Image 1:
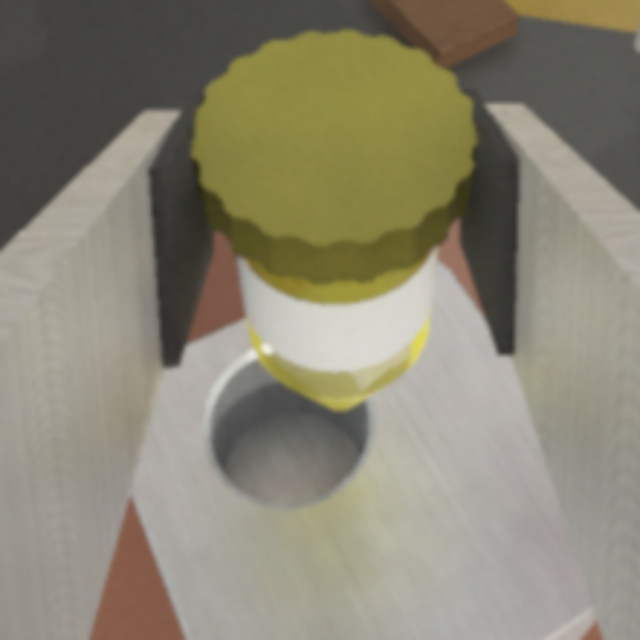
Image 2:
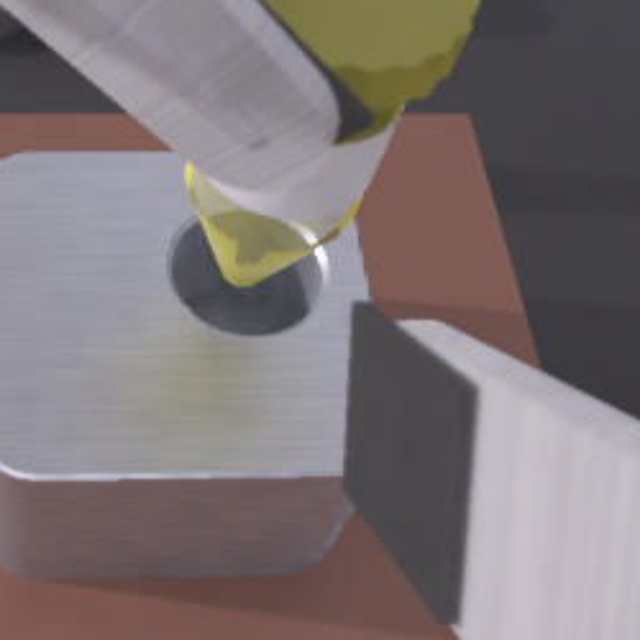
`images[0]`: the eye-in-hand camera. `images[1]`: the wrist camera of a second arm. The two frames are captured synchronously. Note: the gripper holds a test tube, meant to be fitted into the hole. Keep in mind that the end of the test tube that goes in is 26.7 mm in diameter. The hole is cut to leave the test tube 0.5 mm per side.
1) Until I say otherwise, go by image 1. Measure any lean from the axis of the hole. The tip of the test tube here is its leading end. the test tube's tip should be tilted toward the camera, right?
no
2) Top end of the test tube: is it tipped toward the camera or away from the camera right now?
away
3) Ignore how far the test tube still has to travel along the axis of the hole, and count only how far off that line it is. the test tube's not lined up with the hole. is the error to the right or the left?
to the right
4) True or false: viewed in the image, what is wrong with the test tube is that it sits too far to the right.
True
